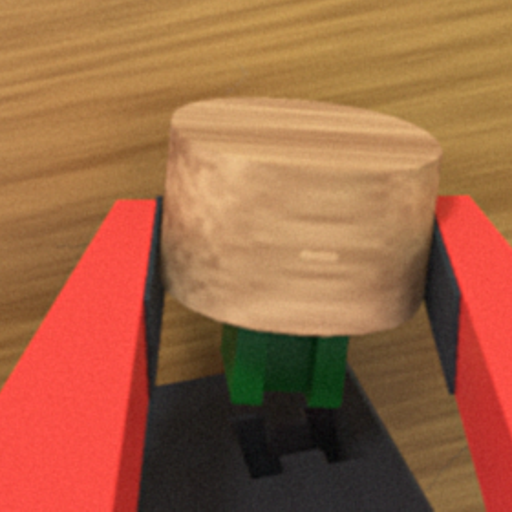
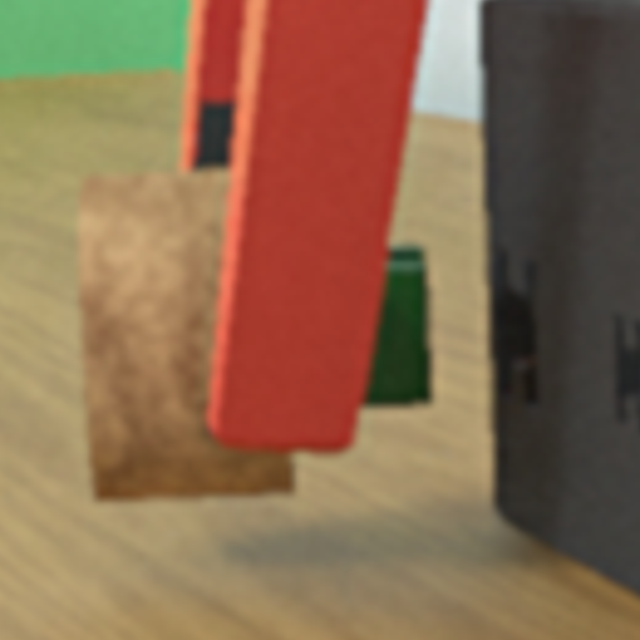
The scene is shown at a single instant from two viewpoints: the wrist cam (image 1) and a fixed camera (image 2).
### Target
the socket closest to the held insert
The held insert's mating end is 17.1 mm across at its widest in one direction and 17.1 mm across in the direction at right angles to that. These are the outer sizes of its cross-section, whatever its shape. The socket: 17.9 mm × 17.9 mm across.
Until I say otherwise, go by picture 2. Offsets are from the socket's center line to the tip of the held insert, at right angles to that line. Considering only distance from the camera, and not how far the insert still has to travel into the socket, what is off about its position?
It is too close to the camera
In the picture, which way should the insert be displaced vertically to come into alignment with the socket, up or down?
Down
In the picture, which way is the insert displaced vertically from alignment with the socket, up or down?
Up
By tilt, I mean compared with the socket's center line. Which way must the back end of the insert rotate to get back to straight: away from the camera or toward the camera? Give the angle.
Toward the camera, 11.8°
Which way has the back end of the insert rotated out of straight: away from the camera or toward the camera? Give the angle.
Away from the camera, 11.8°
